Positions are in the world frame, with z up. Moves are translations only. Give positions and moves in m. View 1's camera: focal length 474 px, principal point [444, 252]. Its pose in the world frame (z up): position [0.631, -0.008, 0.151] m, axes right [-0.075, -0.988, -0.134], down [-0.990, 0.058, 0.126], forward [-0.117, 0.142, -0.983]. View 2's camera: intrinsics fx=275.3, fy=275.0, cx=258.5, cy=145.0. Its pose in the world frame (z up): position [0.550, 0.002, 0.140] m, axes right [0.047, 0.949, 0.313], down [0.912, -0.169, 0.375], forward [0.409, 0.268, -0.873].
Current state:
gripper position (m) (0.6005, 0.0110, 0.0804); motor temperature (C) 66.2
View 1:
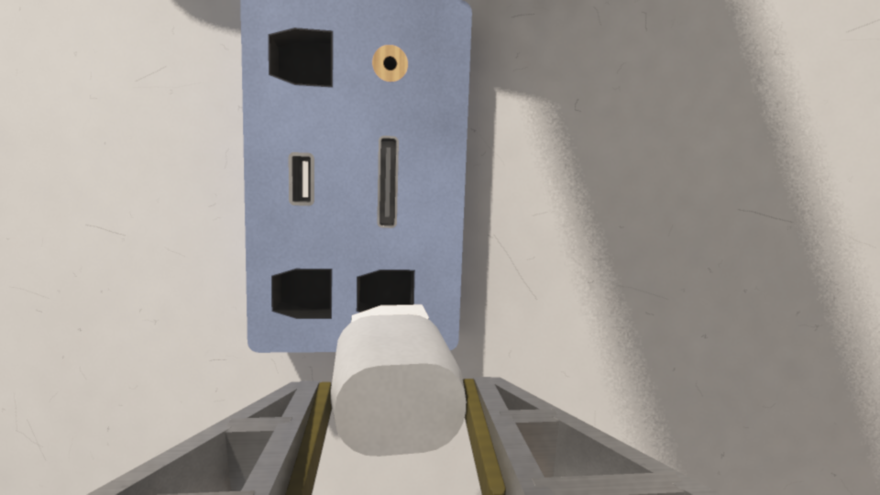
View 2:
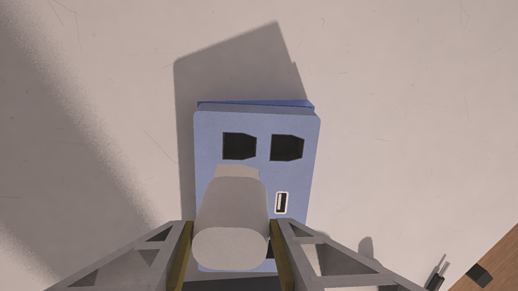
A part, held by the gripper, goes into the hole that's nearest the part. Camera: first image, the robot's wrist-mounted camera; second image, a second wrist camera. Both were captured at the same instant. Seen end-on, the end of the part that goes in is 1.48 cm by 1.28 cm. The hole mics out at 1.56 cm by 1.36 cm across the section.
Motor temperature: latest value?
66.2 C
